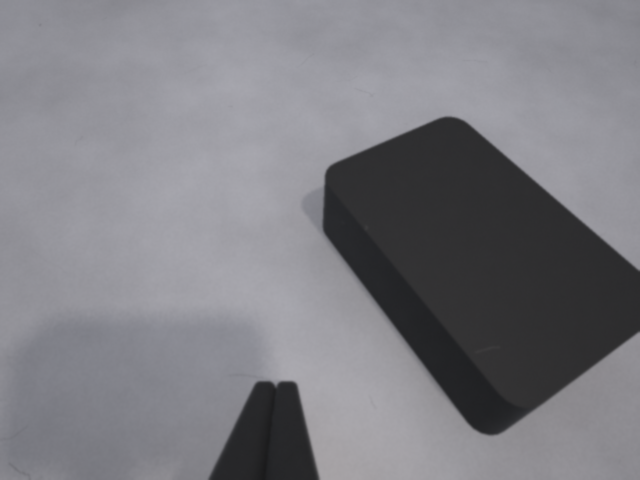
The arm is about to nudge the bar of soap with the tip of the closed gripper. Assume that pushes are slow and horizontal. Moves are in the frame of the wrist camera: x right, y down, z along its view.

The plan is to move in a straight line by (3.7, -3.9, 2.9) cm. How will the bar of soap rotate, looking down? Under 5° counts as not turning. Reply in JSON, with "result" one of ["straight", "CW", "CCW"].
{"result": "CW"}
